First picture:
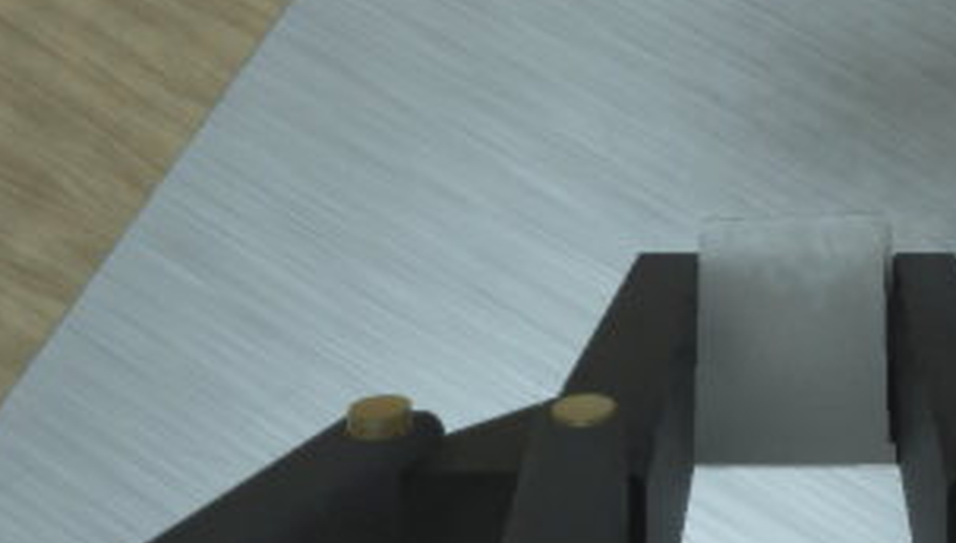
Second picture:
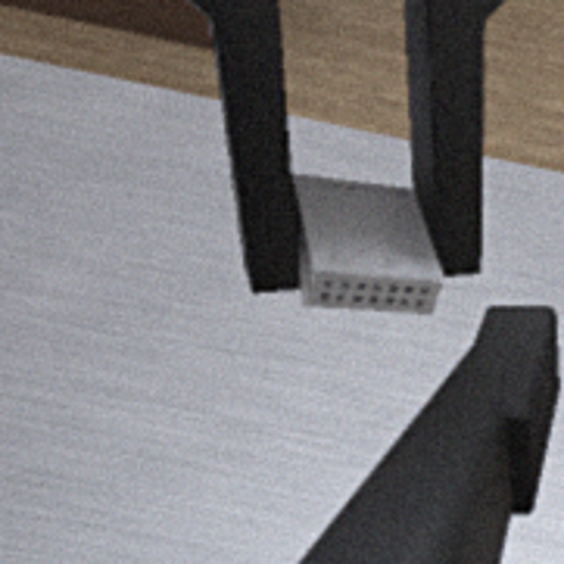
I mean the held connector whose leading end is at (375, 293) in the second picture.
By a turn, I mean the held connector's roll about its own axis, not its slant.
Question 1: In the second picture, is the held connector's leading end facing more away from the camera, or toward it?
Toward
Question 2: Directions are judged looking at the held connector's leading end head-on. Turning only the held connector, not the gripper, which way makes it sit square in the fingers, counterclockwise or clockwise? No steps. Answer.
Counterclockwise
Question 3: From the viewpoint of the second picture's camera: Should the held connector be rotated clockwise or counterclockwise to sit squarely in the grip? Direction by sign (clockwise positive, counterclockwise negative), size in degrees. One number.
-12
